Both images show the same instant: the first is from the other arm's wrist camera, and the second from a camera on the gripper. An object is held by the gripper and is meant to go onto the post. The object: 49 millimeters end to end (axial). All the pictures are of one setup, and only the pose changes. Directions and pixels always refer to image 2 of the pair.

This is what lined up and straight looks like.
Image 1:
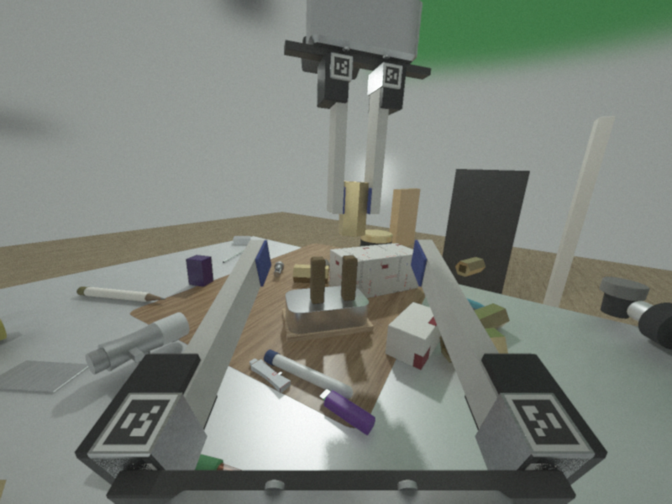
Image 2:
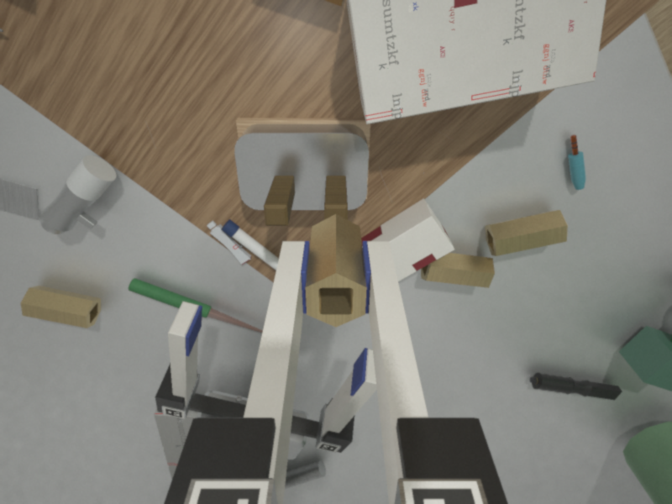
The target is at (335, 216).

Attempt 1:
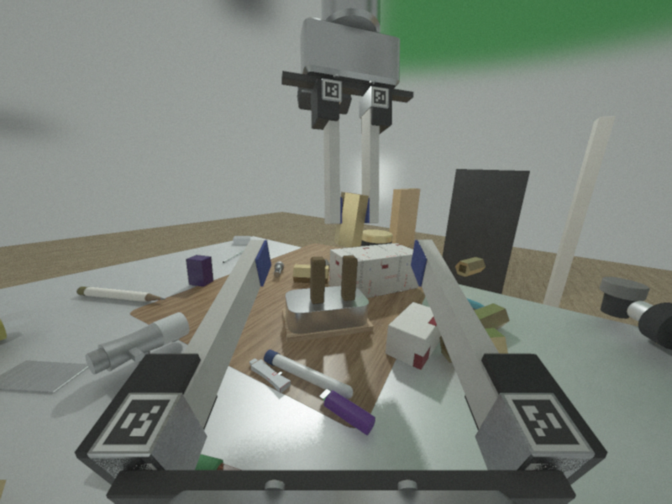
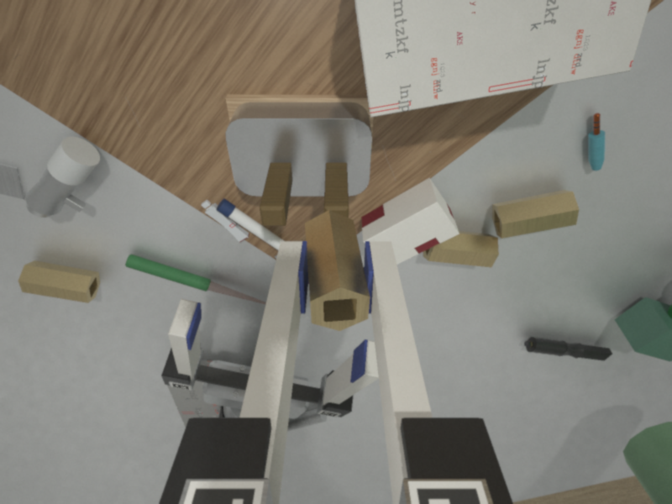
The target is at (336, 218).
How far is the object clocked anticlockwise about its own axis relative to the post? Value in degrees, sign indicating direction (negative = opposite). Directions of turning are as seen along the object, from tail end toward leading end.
0

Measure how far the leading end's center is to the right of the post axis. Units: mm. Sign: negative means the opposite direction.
-3.5

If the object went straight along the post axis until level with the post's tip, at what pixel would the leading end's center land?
(329, 216)

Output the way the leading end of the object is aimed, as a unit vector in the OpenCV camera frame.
[-0.10, -0.67, 0.74]

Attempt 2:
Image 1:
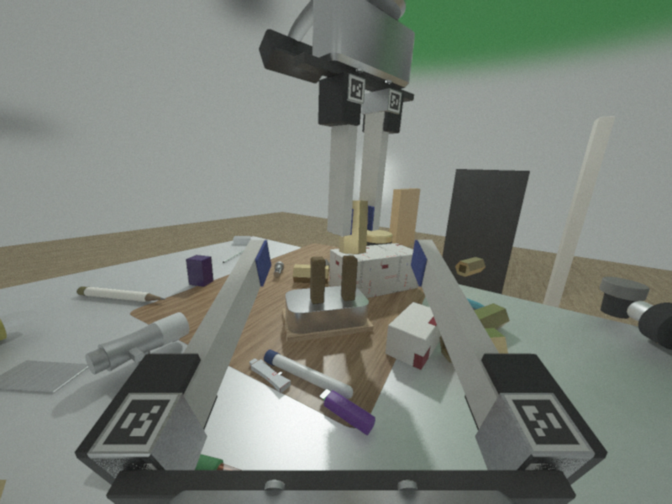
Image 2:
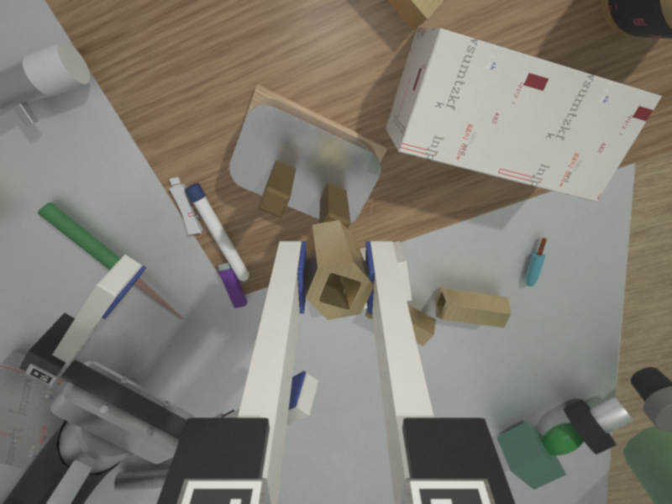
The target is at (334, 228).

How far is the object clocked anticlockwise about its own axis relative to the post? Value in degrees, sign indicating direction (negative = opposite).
3

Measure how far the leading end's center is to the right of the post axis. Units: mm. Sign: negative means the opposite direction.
-2.8

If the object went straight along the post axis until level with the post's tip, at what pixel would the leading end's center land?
(329, 238)

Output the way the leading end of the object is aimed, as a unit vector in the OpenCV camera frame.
[-0.10, -0.39, 0.92]

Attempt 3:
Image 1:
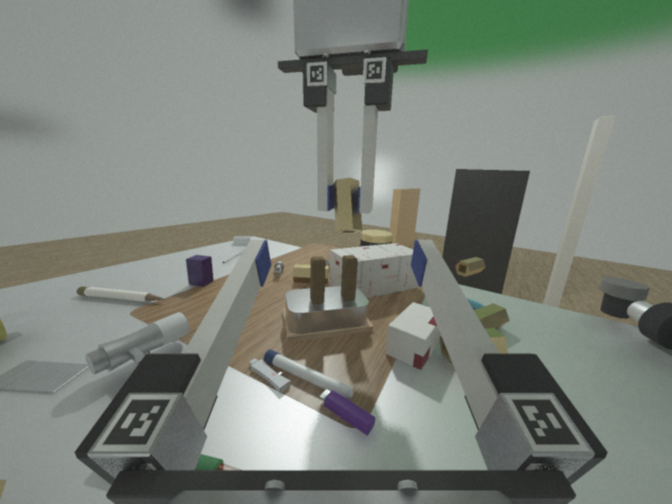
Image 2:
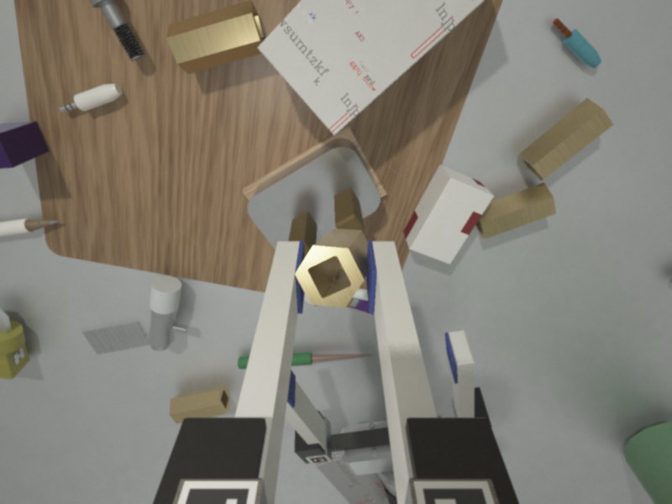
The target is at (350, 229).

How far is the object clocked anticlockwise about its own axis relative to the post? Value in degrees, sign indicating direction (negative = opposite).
-2

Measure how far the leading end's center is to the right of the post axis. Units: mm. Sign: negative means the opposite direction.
-2.8

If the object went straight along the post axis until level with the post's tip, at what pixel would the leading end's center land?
(345, 229)

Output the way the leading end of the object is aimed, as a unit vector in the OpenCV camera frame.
[0.16, -0.19, 0.97]

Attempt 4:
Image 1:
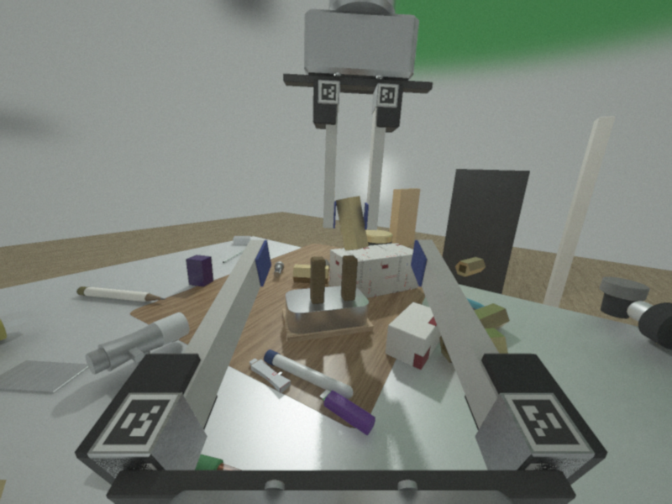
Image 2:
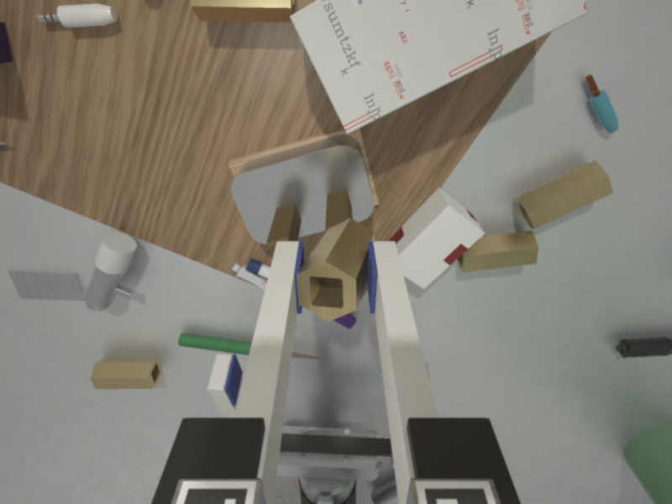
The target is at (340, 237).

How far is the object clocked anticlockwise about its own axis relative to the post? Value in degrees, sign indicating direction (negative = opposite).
-13

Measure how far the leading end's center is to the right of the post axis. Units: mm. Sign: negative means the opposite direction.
5.5

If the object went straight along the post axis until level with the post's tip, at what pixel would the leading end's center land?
(350, 234)

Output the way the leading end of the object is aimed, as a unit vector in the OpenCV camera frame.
[0.23, -0.40, 0.89]

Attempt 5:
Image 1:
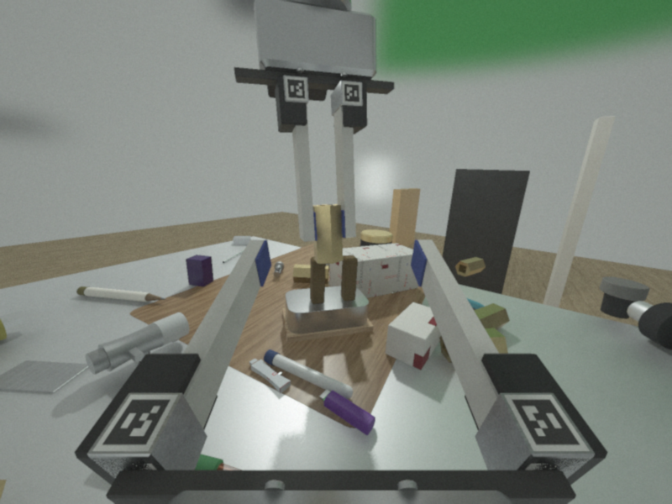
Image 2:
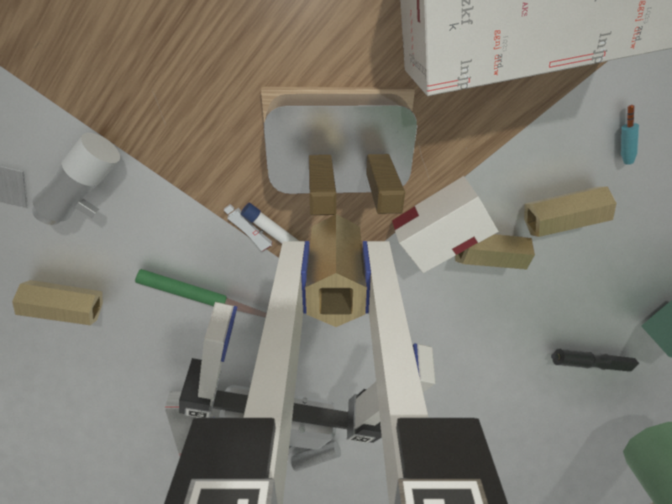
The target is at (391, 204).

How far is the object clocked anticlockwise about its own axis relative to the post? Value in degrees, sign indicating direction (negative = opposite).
1

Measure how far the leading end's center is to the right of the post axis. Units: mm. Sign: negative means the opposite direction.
-29.7

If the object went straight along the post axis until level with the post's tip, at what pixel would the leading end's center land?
(335, 234)

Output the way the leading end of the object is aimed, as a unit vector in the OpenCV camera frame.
[0.00, -0.53, 0.85]
